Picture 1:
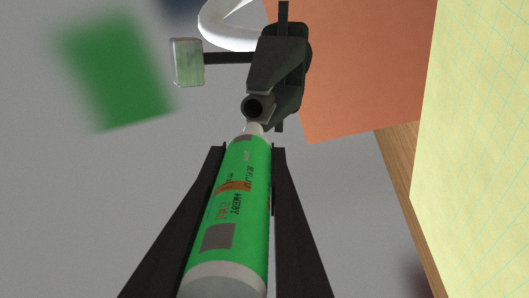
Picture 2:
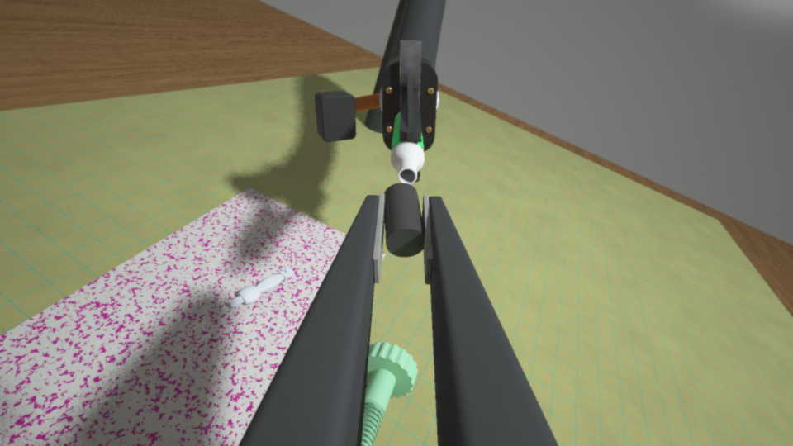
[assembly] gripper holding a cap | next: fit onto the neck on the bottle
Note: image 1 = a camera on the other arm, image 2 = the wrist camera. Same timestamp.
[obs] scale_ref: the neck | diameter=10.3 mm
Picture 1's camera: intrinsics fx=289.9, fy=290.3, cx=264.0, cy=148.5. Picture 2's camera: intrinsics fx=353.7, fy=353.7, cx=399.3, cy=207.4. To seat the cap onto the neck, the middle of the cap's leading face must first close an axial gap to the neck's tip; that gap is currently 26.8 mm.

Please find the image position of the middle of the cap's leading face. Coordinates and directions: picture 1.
[253, 108]

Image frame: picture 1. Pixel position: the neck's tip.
[253, 130]

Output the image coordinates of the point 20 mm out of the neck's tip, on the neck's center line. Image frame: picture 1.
[255, 117]

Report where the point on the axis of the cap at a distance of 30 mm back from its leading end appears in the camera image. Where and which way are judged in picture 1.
[263, 98]

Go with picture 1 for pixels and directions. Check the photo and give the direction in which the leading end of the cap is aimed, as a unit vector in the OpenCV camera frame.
[-0.20, 0.35, -0.91]

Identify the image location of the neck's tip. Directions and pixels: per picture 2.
[407, 176]

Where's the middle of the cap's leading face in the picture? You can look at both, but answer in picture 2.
[400, 196]

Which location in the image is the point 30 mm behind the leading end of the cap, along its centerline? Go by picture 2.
[406, 242]

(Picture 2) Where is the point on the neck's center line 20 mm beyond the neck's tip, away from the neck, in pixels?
[407, 193]

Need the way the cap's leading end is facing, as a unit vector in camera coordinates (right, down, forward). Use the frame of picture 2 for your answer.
[-0.07, -0.63, 0.77]

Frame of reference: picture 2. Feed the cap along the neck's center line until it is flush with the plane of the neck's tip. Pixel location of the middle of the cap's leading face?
[401, 172]

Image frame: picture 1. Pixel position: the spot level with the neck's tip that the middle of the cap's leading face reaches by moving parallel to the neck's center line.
[249, 125]

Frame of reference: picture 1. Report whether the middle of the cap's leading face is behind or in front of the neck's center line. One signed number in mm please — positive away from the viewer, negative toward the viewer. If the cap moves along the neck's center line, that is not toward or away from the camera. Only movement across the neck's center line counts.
-3

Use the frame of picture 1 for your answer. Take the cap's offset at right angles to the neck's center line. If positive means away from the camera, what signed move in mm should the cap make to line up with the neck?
+3 mm

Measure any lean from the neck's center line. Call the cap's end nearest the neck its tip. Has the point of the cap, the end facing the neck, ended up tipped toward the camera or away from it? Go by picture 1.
Toward the camera

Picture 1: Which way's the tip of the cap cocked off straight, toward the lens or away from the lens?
Toward

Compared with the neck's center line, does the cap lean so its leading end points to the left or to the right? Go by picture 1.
left

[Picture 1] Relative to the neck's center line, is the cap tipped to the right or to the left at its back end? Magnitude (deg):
right, 10.4°

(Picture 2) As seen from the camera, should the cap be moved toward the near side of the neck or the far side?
far

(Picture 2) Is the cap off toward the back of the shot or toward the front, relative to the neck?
Toward the front

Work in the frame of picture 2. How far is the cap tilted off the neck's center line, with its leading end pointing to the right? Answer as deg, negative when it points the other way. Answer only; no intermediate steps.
-5.2

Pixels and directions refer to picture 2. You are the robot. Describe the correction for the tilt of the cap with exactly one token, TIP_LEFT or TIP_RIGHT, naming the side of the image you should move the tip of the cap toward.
TIP_RIGHT
